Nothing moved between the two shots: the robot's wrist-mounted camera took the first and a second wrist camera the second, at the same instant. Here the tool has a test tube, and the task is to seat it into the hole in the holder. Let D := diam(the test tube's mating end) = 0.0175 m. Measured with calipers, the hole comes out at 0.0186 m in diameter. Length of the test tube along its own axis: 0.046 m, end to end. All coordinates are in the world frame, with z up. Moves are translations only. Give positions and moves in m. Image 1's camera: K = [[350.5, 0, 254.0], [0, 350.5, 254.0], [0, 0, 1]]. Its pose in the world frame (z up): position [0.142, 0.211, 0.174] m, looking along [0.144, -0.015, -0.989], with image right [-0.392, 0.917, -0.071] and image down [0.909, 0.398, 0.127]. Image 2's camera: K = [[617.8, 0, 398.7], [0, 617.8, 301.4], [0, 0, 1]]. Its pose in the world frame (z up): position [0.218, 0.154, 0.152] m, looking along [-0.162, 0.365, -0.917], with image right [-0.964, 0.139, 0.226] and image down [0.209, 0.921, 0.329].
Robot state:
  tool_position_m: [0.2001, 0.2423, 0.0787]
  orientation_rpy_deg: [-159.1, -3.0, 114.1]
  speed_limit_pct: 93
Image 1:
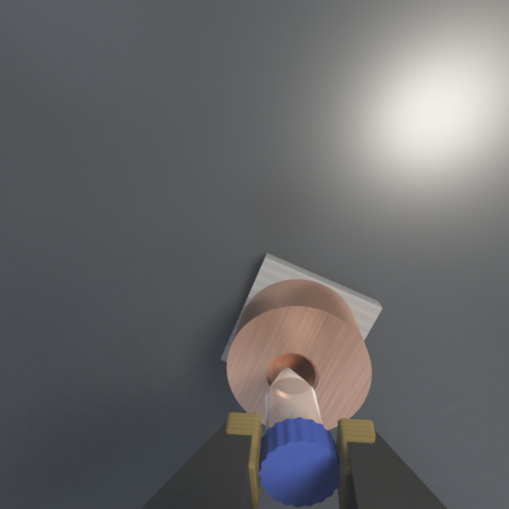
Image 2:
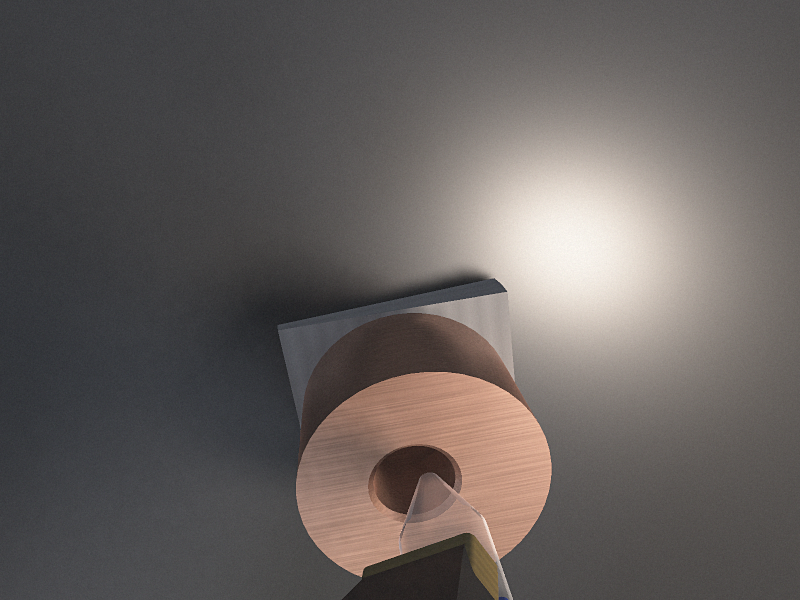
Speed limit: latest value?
93%
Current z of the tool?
0.0787
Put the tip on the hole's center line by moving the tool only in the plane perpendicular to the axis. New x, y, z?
[0.2030, 0.2458, 0.0783]
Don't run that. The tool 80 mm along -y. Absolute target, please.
[0.2001, 0.1623, 0.0787]
